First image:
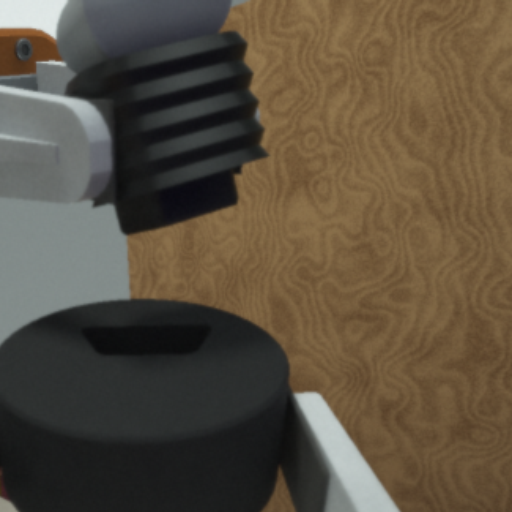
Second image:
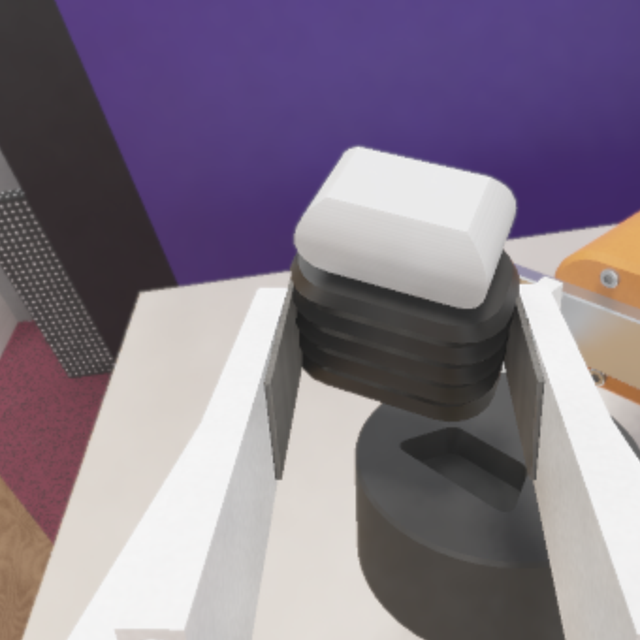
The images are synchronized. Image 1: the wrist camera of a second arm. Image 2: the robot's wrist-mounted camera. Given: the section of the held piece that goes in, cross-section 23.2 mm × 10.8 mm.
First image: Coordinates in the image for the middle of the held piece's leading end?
[188, 217]

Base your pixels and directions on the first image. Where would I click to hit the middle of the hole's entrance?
[146, 339]

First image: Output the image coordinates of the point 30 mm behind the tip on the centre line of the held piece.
[146, 40]

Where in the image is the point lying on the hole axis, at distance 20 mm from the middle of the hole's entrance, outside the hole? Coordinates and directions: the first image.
[145, 231]

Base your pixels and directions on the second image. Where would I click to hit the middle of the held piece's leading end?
[398, 377]

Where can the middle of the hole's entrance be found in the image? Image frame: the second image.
[469, 461]

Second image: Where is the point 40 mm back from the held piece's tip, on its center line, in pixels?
[409, 189]

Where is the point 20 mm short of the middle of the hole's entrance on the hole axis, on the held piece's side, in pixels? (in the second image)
[475, 367]

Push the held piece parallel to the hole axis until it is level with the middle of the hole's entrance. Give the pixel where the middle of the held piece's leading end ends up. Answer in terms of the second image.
[397, 468]

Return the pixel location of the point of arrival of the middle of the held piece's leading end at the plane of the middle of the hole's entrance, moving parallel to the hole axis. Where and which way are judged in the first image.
[185, 315]

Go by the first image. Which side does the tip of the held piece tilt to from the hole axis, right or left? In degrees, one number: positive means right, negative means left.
15

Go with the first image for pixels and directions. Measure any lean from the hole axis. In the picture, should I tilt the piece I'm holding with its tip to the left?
Yes

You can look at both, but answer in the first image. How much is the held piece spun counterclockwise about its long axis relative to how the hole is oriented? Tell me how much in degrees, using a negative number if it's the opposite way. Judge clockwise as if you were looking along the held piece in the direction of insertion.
24

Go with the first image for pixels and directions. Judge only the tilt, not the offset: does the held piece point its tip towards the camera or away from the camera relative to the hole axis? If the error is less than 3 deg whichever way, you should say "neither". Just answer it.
Towards

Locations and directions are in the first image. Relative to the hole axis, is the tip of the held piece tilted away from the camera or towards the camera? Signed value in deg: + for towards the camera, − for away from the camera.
12

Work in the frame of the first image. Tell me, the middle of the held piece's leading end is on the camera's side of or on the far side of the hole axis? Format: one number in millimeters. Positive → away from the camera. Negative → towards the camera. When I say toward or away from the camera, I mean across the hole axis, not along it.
11

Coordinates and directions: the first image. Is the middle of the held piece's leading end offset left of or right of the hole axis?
Right

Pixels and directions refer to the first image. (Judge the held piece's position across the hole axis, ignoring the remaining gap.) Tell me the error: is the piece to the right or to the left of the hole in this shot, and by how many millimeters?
To the right, 7 millimeters

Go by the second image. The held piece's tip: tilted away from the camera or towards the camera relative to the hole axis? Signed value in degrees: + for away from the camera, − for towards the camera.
19

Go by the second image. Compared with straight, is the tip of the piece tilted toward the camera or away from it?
The tip is tilted 19° away from the camera.
